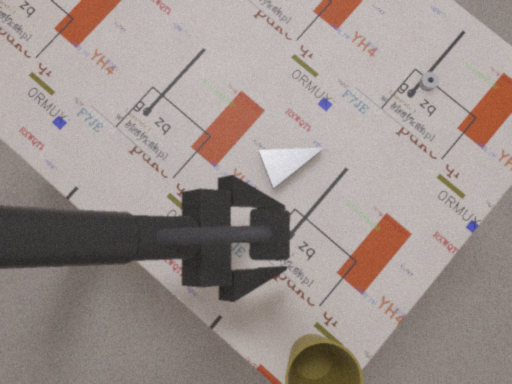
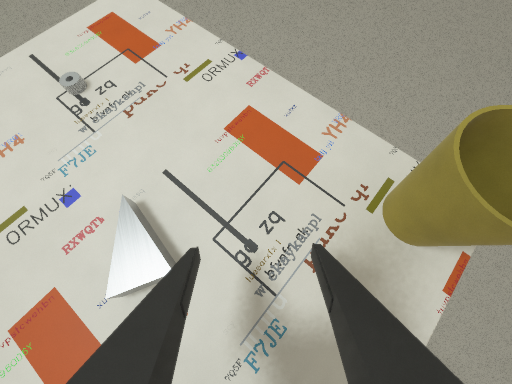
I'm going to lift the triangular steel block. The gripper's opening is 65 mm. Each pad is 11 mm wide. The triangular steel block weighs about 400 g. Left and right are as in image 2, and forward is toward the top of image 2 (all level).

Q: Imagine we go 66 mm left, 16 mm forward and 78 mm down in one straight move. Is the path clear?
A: No
